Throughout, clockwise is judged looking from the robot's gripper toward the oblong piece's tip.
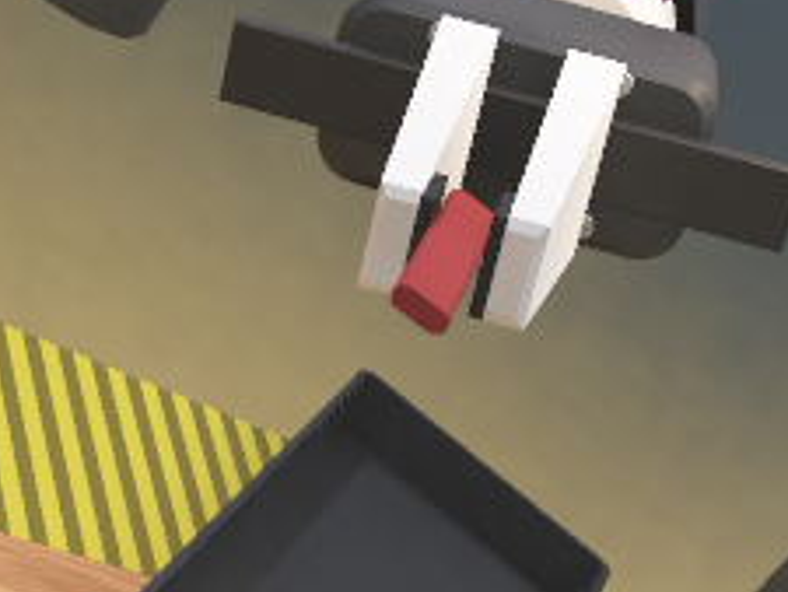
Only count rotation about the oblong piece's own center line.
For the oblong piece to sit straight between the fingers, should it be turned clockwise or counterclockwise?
clockwise
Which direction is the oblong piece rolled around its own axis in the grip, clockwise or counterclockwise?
counterclockwise
